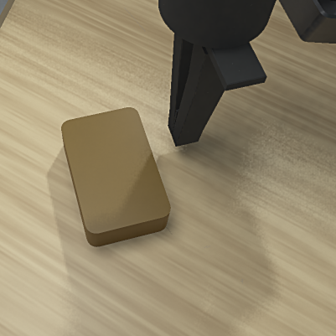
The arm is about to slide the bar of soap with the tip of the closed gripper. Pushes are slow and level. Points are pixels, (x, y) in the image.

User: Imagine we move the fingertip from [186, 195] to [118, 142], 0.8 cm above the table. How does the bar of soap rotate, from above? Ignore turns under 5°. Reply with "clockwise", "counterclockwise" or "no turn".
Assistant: counterclockwise
